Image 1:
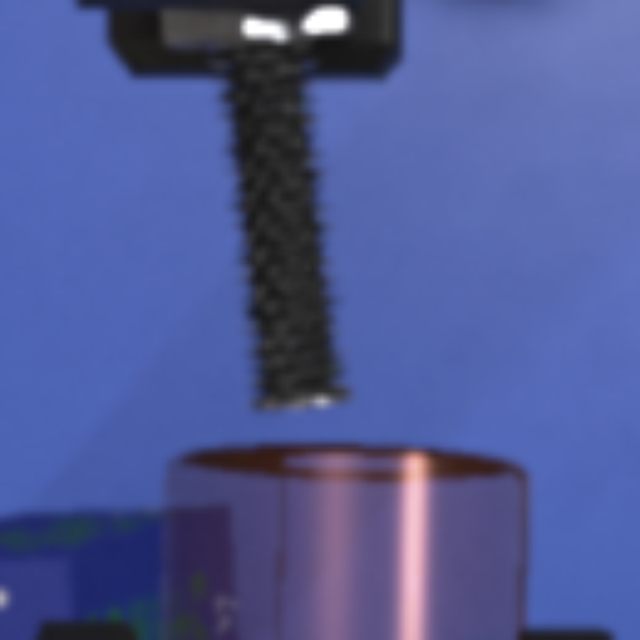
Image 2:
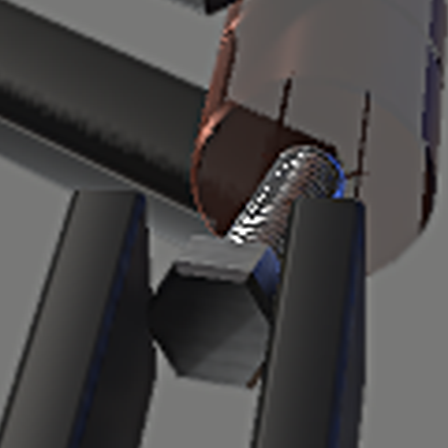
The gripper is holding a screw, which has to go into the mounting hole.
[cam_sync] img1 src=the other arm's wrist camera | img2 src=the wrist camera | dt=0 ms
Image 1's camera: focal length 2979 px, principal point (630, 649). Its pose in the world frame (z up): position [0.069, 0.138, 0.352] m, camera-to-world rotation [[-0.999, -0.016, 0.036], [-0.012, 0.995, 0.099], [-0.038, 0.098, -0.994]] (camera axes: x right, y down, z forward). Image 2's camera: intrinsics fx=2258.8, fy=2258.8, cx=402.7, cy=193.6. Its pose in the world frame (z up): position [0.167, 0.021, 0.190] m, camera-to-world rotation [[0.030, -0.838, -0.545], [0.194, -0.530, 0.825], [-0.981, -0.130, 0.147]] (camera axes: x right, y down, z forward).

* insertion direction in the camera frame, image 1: [-0.02, 1.00, -0.05]
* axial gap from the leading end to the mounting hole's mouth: 3 mm
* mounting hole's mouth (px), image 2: (313, 186)
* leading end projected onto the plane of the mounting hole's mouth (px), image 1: (299, 462)
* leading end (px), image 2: (310, 178)
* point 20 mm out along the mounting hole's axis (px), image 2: (284, 371)
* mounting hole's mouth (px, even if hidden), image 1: (349, 463)
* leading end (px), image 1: (301, 405)

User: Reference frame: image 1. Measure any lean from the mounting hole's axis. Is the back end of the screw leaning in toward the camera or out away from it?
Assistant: toward

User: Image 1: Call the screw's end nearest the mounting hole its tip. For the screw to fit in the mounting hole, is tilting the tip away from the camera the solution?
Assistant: No

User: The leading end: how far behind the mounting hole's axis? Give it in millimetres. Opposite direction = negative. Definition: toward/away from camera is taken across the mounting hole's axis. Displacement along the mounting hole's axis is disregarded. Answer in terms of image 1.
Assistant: 0
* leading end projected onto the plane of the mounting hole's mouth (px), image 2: (313, 157)
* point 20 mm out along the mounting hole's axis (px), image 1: (359, 23)
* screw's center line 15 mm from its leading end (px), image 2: (238, 288)

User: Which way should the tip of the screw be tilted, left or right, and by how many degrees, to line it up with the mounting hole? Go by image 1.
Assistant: Left, 7 degrees

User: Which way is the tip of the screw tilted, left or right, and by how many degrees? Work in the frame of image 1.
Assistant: Right, 7 degrees
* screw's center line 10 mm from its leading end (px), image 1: (276, 181)

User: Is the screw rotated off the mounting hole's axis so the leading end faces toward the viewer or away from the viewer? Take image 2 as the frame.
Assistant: away

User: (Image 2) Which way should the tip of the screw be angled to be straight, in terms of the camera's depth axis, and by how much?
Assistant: Toward the camera, 5°
